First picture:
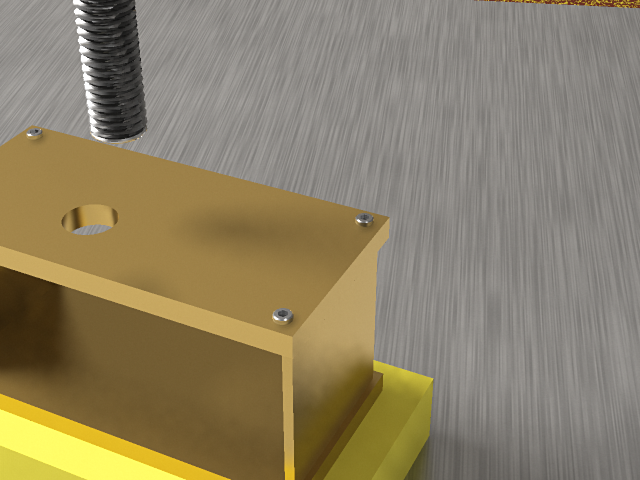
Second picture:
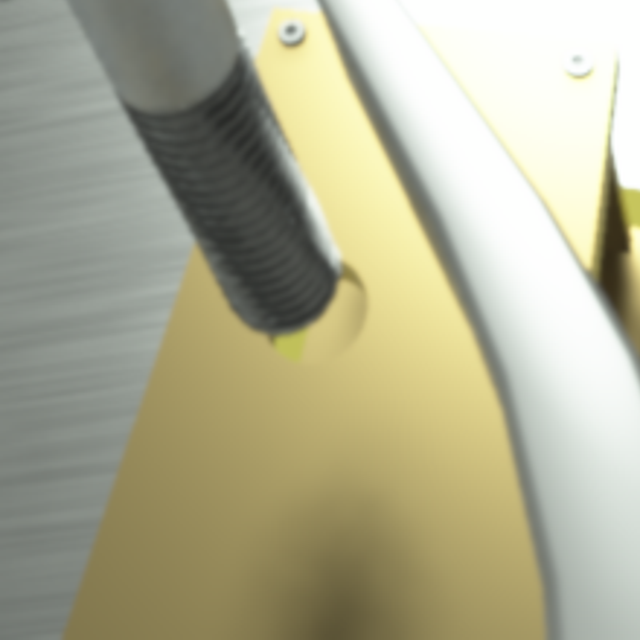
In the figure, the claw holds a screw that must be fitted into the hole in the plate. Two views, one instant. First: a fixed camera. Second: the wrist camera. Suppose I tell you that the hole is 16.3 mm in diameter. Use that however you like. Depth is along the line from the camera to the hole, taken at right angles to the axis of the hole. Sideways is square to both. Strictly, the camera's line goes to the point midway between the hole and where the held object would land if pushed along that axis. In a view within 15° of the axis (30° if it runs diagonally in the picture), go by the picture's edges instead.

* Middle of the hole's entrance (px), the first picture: [90, 219]
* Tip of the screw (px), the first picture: [119, 131]
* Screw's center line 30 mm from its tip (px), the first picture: [107, 28]
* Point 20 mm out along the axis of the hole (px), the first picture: [81, 158]
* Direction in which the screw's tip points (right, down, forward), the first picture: [0.00, 0.83, 0.56]
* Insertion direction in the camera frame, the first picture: [0.00, 0.83, 0.56]
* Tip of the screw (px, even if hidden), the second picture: [284, 279]
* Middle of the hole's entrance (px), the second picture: [314, 307]
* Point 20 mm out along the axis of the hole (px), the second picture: [281, 236]
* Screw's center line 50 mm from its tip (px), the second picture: [173, 49]
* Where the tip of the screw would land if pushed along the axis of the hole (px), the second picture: [333, 380]
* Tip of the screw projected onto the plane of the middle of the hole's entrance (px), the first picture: [129, 217]
